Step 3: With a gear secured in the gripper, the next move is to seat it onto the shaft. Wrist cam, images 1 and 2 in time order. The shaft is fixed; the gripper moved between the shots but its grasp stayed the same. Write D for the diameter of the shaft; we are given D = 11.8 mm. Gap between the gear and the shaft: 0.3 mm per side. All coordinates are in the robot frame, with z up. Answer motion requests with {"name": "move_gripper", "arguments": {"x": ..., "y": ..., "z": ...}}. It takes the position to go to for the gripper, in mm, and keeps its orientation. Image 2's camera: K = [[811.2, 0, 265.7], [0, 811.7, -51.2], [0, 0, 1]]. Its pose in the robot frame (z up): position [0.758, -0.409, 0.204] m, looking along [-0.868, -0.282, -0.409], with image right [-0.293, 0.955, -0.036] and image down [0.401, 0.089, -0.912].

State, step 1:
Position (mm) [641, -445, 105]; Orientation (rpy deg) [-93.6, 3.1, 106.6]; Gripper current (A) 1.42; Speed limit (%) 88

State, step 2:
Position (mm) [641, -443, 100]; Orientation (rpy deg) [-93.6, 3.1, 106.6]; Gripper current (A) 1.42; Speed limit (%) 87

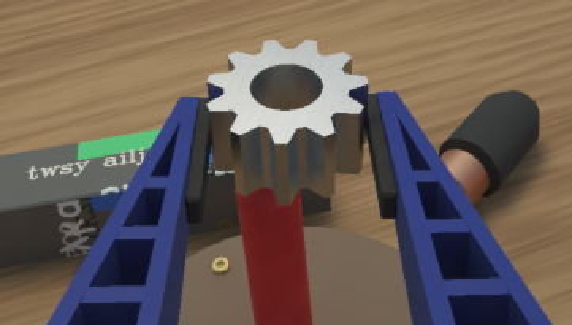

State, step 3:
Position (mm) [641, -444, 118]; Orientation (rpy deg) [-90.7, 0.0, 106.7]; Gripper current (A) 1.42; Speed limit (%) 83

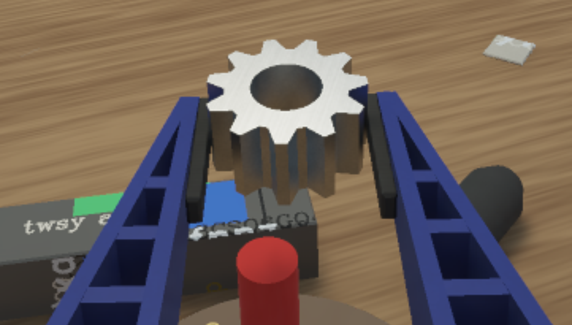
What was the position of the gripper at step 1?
[641, -445, 105]

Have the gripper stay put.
{"name": "move_gripper", "arguments": {"x": 641, "y": -444, "z": 118}}

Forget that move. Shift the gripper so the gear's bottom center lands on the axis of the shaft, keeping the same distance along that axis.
{"name": "move_gripper", "arguments": {"x": 641, "y": -449, "z": 118}}

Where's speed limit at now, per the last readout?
83%
